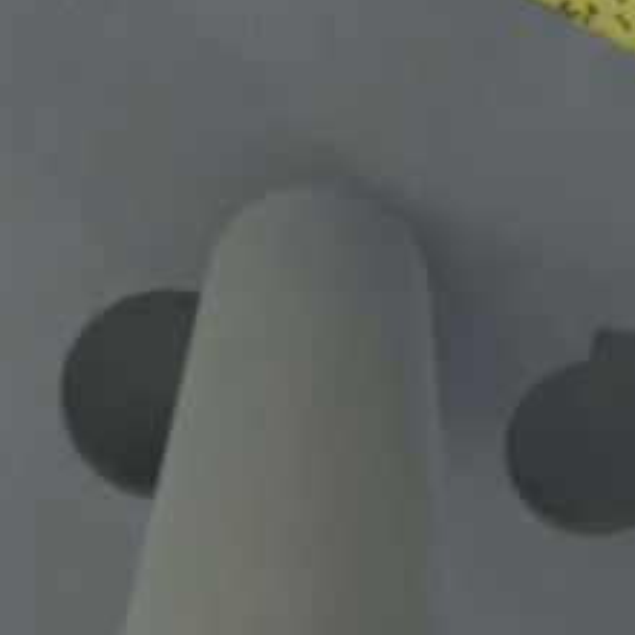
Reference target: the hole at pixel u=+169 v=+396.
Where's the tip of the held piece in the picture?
(316, 290)
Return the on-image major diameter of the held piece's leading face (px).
221 px
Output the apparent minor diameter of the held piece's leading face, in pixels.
206 px
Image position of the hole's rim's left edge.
(59, 397)
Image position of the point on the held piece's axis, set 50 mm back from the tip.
(299, 523)
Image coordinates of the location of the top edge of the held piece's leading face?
(317, 184)
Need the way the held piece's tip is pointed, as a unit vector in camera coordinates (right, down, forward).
[0.05, -0.36, 0.93]
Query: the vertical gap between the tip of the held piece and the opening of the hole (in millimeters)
1.7 mm
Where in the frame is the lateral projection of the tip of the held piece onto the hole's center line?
(169, 401)
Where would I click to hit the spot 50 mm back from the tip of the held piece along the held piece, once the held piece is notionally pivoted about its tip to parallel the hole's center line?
(343, 444)
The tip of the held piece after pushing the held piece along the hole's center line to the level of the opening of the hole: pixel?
(316, 286)
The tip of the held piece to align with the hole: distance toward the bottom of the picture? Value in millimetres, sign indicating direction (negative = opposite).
+11.3
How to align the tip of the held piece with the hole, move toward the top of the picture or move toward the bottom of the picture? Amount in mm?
Down, 11.3 mm
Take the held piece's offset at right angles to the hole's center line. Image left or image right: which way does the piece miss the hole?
Image right
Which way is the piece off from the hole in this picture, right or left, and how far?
Right, 14.6 mm
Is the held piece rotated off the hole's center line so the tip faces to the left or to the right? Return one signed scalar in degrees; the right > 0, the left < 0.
+4
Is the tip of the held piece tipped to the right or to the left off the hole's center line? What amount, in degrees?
Right, 4 degrees
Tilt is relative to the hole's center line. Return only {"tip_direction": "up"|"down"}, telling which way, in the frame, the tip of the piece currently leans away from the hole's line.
{"tip_direction": "up"}
